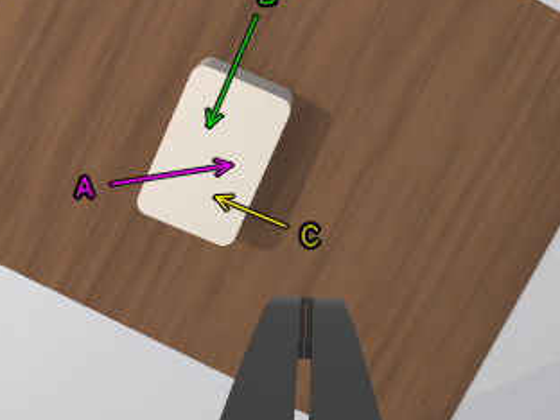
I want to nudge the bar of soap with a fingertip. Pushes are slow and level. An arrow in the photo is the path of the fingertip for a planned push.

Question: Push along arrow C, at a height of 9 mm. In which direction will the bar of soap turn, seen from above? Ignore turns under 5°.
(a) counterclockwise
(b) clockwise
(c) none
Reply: b
